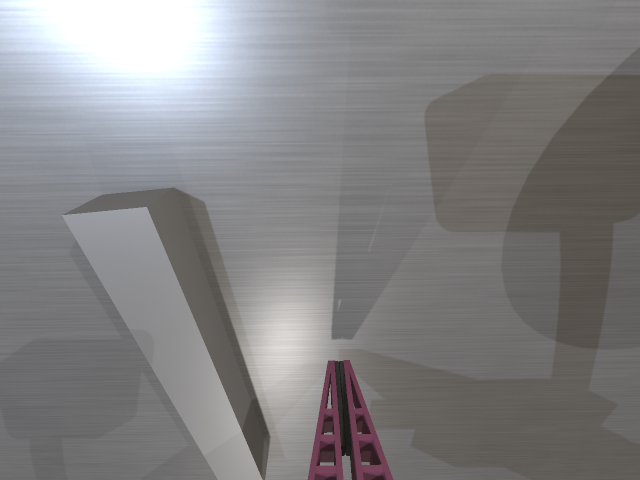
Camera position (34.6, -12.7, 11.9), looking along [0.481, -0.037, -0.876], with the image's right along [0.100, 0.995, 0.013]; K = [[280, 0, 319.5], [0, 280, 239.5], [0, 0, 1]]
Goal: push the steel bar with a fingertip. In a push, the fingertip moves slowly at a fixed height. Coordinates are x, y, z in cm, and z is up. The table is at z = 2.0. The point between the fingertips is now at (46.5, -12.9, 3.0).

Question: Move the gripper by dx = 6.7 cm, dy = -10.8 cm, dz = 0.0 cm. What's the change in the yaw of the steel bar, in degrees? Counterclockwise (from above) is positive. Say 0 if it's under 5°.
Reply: -29
